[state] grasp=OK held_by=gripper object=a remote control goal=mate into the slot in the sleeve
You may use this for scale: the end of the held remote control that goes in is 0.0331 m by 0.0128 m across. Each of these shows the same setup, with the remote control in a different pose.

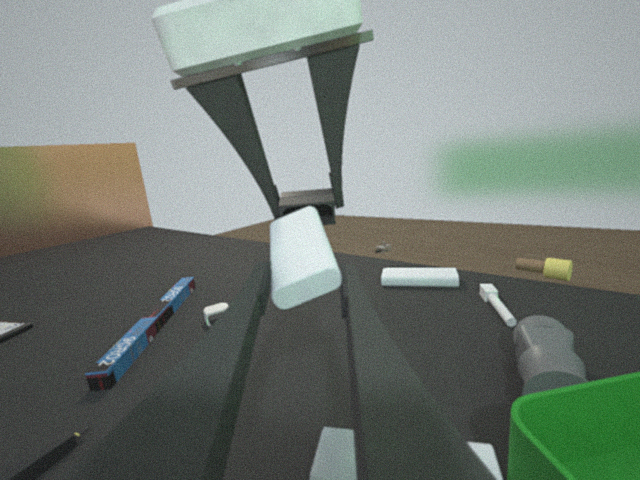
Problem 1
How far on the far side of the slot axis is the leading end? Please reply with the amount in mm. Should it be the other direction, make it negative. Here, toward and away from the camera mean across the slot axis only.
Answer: 1.3
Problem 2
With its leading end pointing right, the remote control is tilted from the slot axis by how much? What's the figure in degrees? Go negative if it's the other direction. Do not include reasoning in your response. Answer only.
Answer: -6
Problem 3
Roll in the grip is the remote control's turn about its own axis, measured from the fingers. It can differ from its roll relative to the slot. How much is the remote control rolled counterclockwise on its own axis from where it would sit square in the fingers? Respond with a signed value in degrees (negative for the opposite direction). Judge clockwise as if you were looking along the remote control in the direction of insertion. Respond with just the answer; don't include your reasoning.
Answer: 23
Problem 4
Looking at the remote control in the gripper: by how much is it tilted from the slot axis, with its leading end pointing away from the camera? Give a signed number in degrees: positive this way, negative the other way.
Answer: 2
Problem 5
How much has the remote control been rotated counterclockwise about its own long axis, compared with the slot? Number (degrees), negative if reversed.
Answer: 17
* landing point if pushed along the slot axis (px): [294, 216]

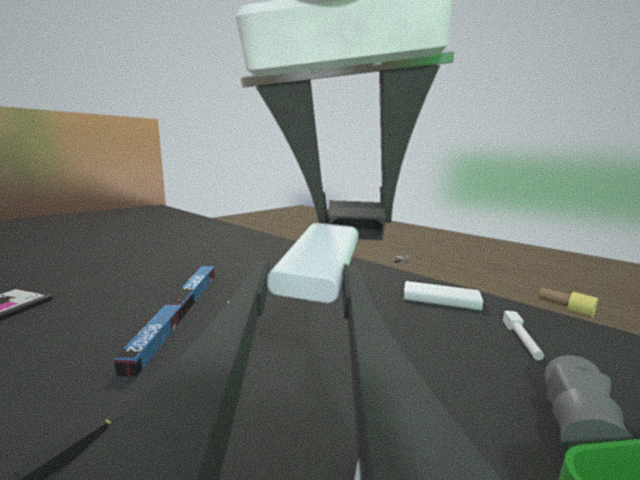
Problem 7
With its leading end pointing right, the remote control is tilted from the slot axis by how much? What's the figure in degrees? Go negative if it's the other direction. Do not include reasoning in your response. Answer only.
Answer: 10
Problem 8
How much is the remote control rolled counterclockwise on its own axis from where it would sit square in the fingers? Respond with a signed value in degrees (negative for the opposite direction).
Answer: -1
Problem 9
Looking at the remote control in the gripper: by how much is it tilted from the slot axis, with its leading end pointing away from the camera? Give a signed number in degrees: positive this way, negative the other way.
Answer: 11
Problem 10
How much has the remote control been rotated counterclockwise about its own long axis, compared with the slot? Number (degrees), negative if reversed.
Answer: 0
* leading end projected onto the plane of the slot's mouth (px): [333, 230]

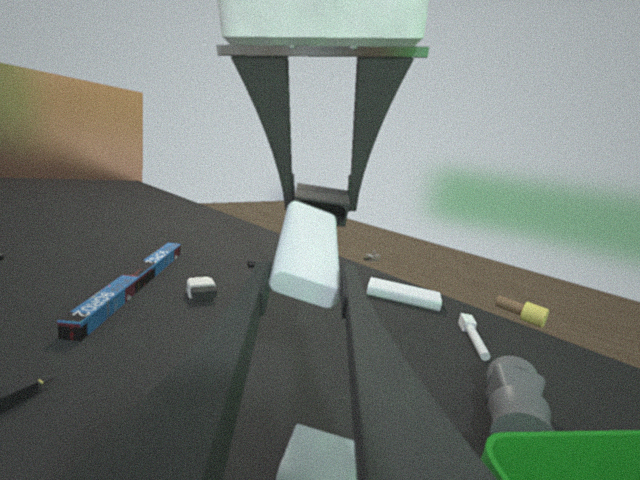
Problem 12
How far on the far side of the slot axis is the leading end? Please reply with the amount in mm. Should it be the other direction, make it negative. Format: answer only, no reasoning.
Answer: -0.5
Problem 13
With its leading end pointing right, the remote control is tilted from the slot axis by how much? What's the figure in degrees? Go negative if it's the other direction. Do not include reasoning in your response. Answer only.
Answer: 0
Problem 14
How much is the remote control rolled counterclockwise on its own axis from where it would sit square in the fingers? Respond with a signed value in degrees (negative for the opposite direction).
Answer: -20
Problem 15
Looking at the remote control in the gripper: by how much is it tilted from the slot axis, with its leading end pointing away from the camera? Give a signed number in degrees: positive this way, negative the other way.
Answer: 0
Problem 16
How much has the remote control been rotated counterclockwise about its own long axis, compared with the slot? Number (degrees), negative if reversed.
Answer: -13
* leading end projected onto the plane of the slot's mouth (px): [311, 210]

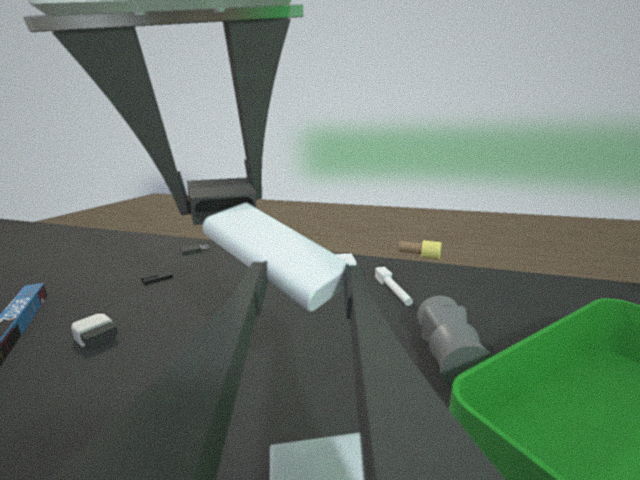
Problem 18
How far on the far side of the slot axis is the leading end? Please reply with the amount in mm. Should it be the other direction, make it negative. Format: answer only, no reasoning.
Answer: 3.0
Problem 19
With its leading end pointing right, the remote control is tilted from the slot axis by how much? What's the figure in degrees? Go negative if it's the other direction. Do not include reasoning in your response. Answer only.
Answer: -24
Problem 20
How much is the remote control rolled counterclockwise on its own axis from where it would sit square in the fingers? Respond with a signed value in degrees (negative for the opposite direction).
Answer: -4
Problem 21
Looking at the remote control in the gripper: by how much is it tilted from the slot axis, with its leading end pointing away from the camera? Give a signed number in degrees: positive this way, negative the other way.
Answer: -10
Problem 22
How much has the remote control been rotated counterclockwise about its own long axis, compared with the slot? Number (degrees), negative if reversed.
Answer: 3
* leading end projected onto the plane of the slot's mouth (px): [225, 213]
